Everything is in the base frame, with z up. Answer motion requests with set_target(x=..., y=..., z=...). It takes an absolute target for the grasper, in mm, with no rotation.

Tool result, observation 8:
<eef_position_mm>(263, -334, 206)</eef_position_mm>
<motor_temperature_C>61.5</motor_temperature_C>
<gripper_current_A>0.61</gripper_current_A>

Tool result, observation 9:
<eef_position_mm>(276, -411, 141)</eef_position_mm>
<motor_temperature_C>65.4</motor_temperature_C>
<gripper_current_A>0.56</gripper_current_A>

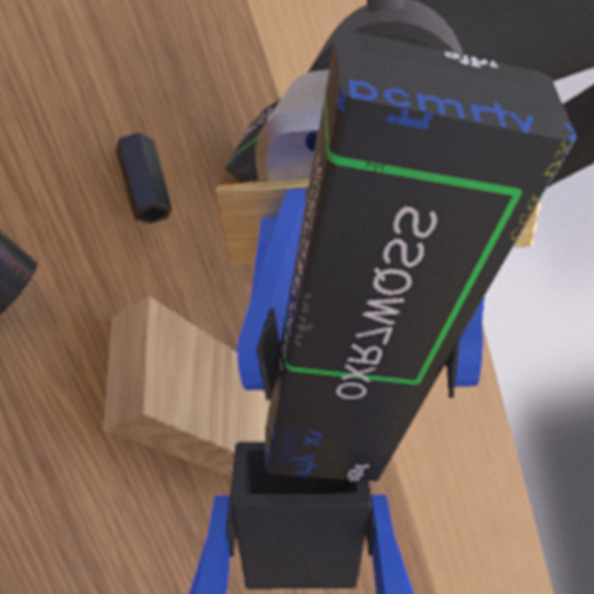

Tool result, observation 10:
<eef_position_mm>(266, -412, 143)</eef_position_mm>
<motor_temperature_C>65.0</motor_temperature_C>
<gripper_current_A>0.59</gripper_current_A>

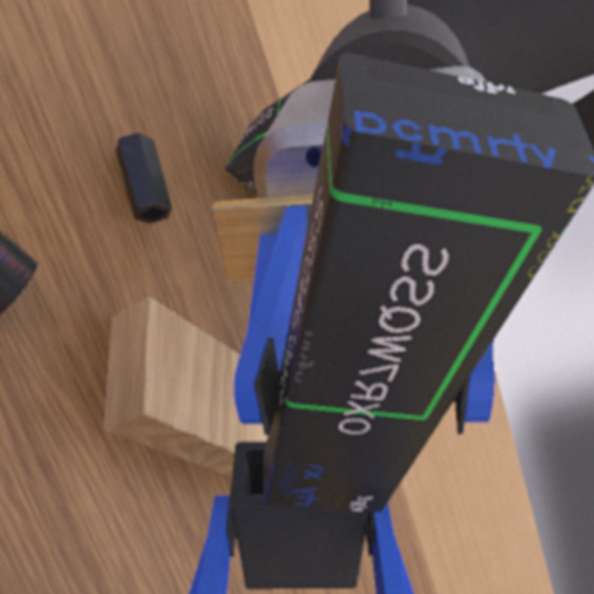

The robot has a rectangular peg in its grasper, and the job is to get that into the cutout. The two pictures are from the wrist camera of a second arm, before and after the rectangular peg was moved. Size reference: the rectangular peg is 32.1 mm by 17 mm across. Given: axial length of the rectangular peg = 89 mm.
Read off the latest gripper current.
0.59 A

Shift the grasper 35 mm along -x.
set_target(x=231, y=-412, z=143)

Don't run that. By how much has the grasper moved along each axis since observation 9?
(-10, -1, 2)

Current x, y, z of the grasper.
(266, -412, 143)
